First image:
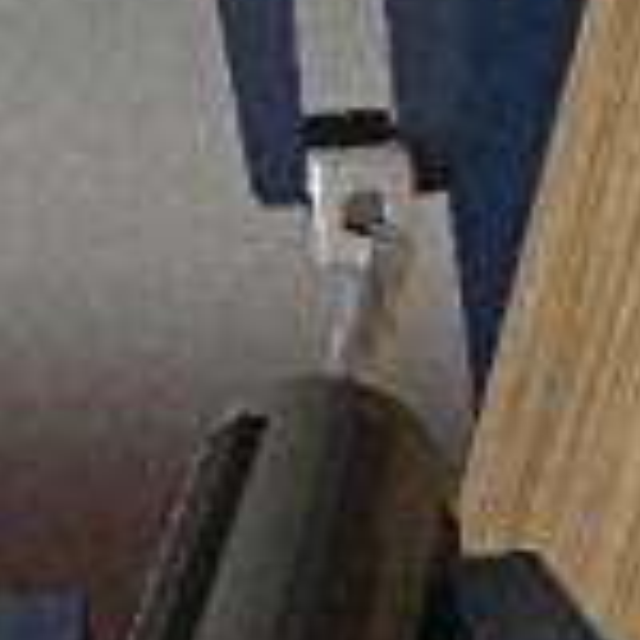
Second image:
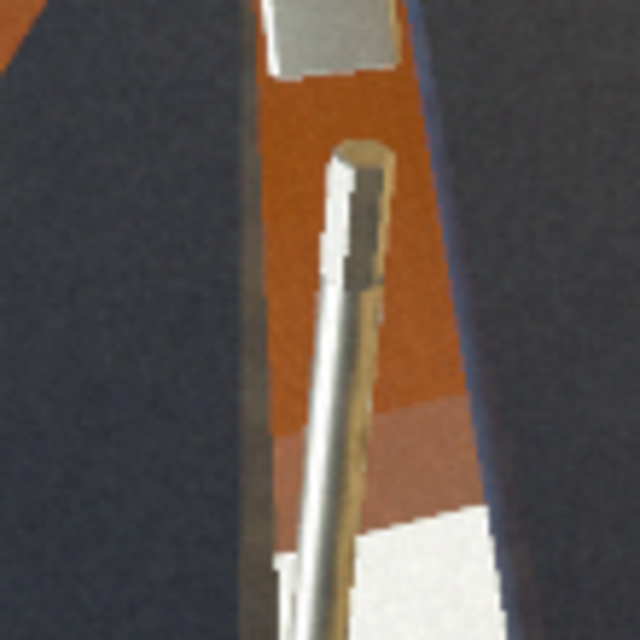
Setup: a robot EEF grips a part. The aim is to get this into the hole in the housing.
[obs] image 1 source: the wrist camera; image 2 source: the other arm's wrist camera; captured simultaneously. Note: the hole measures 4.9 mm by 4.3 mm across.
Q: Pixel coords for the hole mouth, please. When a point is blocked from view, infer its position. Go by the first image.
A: (365,213)
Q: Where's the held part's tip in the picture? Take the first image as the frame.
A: (389,249)
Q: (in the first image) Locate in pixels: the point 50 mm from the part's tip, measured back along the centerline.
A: (329,474)
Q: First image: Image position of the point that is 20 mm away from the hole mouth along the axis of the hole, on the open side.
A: (381,262)
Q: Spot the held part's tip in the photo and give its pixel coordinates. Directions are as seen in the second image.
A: (363,152)
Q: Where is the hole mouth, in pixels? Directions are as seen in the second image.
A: (333,46)
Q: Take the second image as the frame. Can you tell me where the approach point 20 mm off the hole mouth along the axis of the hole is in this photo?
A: (359,304)
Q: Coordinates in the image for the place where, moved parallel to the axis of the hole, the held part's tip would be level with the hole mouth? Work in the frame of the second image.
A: (352,36)
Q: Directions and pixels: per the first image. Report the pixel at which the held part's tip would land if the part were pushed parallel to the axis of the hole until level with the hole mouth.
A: (381,227)
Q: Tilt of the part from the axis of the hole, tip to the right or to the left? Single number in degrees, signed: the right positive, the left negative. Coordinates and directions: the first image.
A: 9
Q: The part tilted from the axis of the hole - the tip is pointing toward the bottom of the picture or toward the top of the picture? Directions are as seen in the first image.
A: Up
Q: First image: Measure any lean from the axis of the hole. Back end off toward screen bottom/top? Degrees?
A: Toward screen bottom, 6°
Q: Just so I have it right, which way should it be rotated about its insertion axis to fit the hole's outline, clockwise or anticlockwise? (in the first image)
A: Clockwise
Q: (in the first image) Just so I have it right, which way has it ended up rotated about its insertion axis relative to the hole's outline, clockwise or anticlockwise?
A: Anticlockwise
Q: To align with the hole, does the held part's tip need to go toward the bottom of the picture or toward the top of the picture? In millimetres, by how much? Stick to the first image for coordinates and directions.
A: Up, 1.3 mm
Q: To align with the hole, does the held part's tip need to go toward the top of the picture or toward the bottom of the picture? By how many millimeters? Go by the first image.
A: Up, 1.3 mm
